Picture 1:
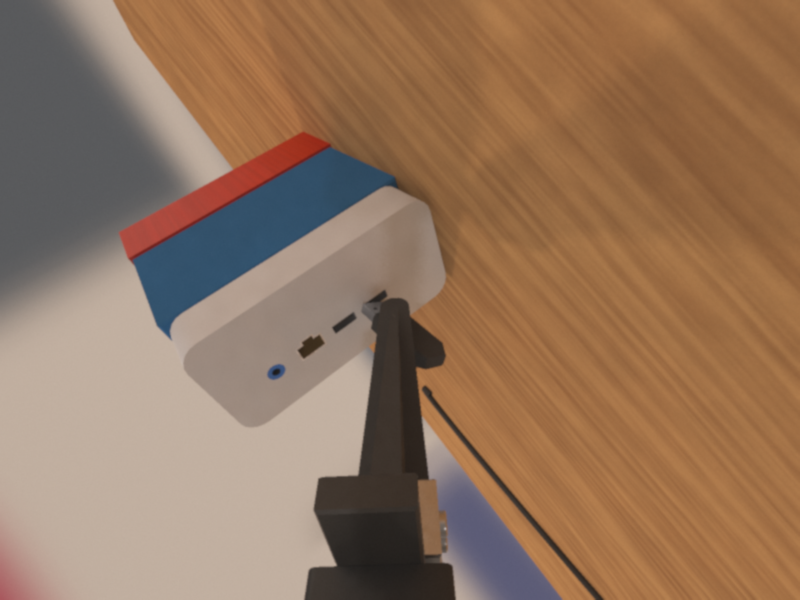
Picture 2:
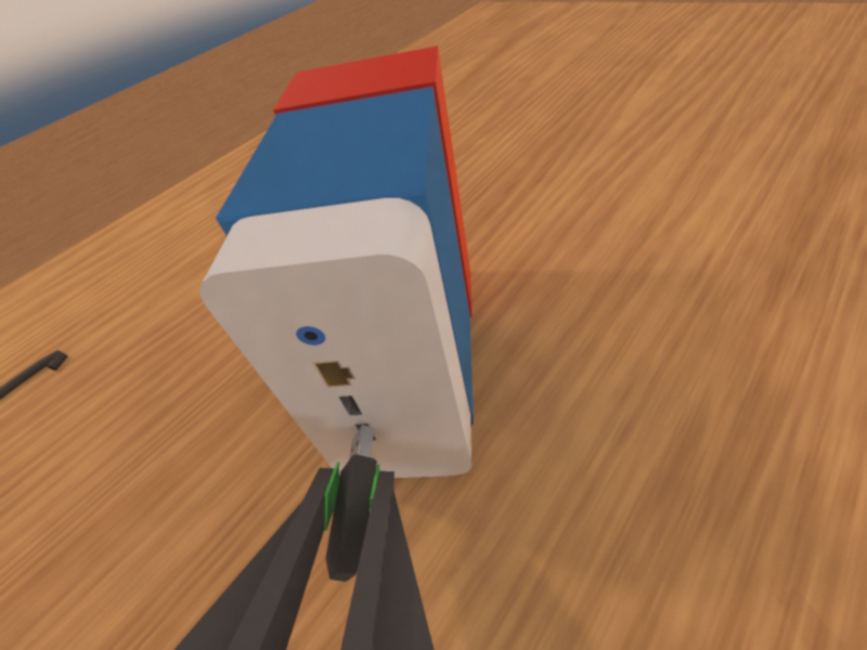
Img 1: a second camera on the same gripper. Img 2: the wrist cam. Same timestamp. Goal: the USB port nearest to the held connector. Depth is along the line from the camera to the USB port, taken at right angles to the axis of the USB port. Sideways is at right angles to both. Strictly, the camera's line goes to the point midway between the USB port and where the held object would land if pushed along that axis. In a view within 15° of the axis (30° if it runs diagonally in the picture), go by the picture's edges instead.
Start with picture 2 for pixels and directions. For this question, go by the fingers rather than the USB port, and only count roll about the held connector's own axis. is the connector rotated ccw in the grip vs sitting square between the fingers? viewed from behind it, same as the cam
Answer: no
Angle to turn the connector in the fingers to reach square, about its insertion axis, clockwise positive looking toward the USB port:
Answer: -22°
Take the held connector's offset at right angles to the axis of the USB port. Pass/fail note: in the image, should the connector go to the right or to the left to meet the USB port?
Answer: To the right
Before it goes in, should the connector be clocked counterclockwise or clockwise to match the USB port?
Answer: counterclockwise
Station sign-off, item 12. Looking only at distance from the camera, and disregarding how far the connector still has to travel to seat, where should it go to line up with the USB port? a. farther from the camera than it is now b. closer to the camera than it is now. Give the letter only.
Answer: a
